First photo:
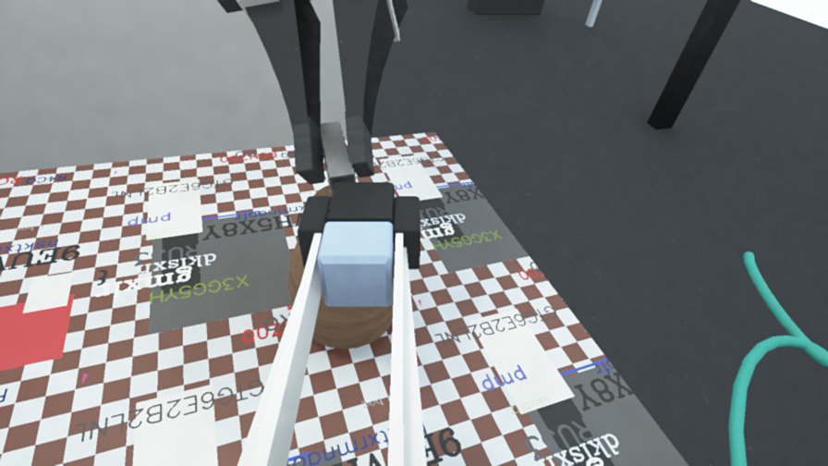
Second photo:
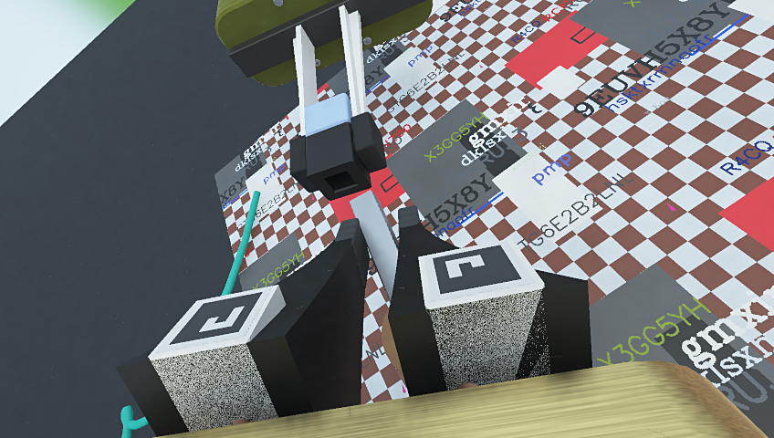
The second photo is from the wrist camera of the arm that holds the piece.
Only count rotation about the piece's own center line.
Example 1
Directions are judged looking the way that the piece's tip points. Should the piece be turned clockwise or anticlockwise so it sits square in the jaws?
clockwise
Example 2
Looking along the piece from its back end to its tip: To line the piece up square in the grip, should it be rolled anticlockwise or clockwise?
clockwise
